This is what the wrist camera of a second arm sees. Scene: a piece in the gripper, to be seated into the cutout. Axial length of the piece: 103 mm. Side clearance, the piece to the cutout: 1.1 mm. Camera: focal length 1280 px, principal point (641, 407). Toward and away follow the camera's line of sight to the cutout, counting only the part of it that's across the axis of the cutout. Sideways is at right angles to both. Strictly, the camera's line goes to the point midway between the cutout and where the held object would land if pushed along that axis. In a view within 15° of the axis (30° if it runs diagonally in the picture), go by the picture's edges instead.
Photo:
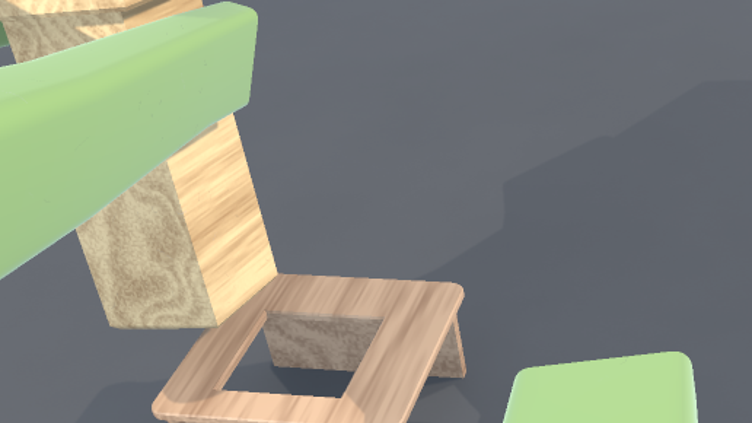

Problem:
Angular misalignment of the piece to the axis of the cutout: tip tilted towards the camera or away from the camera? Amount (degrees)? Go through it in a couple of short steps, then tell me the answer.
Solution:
If it were straight, the piece would be seen about 58° from end-on
It's seen about 70° from end-on
Its upper end leans 70 - 58 = 12° away from the camera, so its tip points towards the camera
Answer: Towards, 12°
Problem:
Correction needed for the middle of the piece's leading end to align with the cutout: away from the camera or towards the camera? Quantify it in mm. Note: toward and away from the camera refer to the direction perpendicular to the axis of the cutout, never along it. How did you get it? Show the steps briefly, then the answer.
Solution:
Tip at (197, 304), cutout at (301, 352)
Gap along the axis ≈ 11.6 mm
Pushed straight in, it lands at (210, 343)
Its miss has a component of 32.2 px away from the camera
Scale that way ≈ 2.36 px/mm
Offset = 32.2 / 2.36 = 13.6 mm
Answer: Towards, 13.6 mm
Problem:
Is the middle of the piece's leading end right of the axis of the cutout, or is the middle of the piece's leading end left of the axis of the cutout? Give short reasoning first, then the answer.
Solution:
Tip at (197, 304), cutout at (301, 352)
Gap along the axis ≈ 11.6 mm
Pushed straight in, it lands at (210, 343)
Its miss has a component of 84.1 px left
Scale that way ≈ 4.3 px/mm
Offset = 84.1 / 4.3 = 19.6 mm
Answer: Left
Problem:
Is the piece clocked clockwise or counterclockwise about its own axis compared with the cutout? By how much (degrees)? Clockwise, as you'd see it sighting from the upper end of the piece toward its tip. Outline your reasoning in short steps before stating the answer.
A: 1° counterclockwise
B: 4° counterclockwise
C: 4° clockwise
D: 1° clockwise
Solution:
Across its tip, its midline runs from (150, 304) to (245, 303)
Matched to the cutout, that would run from (148, 306) to (247, 302)
So it's rolled about 4° clockwise
Answer: C
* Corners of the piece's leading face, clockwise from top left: (119, 328), (179, 282), (272, 280), (217, 328)
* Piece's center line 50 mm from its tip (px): (132, 96)
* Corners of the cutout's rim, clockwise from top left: (265, 311), (382, 318), (340, 396), (215, 388)
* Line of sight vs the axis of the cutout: 55°
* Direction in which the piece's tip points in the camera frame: [0.12, 0.87, 0.48]
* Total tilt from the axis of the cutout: 12°
